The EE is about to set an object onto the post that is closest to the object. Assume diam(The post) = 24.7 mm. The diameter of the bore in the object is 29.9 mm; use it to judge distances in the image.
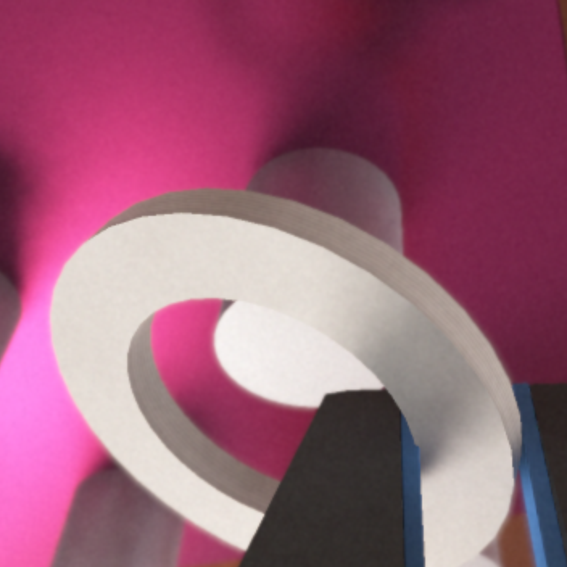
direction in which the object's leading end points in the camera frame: [0.32, -0.52, 0.79]
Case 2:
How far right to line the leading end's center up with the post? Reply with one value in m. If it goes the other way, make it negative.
0.0025
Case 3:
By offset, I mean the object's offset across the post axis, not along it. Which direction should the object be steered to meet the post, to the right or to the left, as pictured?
It should be steered to the right.
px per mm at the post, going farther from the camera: 5.1
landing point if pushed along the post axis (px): (298, 259)
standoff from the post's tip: 0.0187 m
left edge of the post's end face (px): (214, 341)
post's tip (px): (311, 348)
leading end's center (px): (284, 390)
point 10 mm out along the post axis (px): (306, 413)
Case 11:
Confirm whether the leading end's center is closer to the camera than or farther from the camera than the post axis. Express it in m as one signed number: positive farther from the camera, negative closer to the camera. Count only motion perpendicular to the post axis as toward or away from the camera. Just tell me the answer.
-0.0156
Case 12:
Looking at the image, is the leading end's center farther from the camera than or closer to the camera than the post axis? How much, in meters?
0.0156 m closer
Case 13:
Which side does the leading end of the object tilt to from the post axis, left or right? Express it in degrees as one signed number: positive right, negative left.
20
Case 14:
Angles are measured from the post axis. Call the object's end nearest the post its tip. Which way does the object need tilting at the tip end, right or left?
Left
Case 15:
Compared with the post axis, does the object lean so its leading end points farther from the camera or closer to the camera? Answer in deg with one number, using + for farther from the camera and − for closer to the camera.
3
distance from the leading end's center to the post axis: 0.0158 m
